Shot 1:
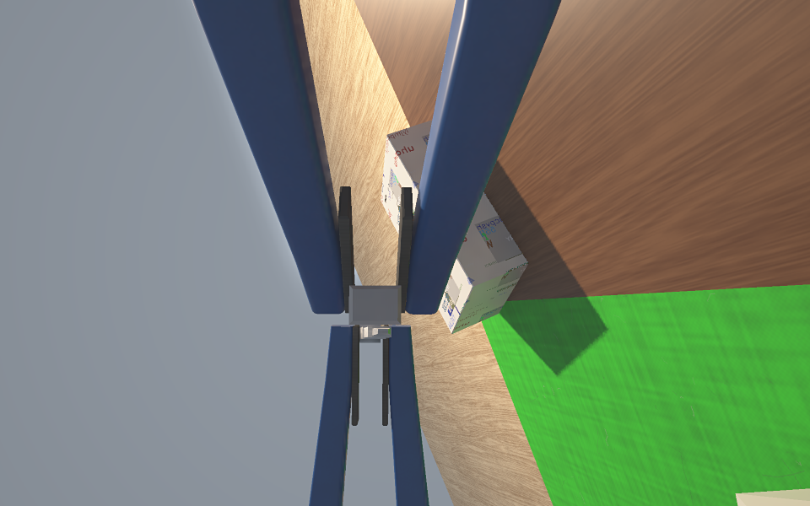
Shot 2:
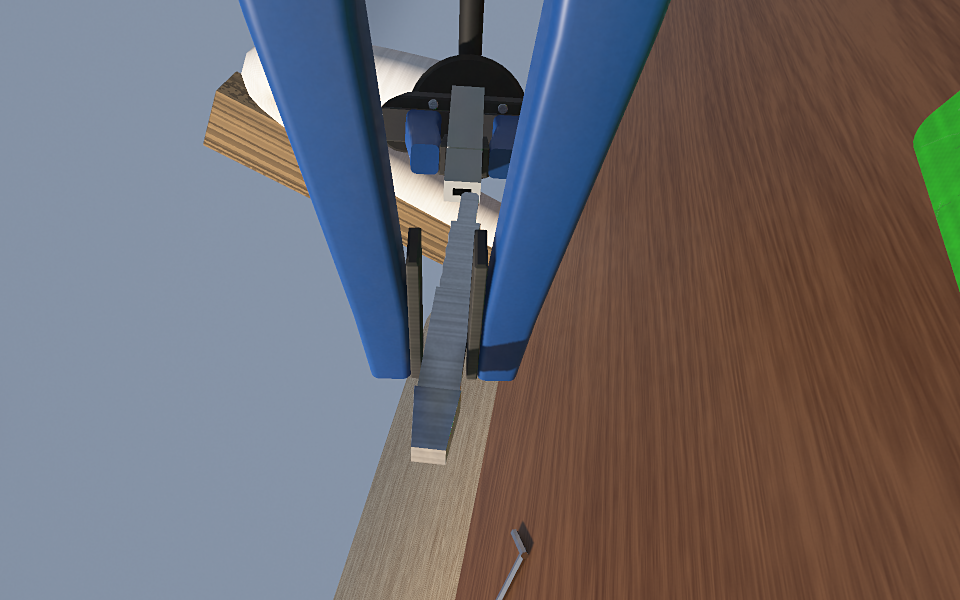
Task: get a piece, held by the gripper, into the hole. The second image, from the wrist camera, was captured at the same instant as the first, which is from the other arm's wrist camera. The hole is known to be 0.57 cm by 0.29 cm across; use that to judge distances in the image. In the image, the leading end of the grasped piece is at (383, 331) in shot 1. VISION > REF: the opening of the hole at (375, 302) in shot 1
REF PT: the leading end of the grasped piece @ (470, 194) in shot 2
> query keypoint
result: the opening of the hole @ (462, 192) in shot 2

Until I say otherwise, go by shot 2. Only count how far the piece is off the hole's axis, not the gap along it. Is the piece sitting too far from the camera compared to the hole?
No
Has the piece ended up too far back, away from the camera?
No
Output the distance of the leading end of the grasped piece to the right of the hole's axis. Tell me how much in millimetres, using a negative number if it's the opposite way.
2.6
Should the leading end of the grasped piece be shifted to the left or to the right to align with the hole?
Left
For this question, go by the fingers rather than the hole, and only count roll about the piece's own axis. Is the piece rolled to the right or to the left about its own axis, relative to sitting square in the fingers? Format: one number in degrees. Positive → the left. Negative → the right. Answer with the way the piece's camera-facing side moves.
0
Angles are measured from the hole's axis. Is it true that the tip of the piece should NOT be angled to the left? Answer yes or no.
no
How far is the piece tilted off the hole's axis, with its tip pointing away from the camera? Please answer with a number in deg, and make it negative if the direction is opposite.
4
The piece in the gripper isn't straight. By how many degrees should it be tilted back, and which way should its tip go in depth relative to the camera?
4°, tip toward the camera
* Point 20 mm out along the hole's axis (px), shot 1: (375, 301)
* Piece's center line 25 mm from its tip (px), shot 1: (377, 332)
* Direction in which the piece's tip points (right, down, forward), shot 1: [0.12, -0.15, -0.98]
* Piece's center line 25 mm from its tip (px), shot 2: (461, 254)
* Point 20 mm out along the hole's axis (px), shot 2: (459, 239)
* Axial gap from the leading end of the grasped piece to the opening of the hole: 10.9 mm
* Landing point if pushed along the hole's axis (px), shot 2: (472, 169)
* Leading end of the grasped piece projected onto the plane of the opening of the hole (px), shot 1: (383, 333)
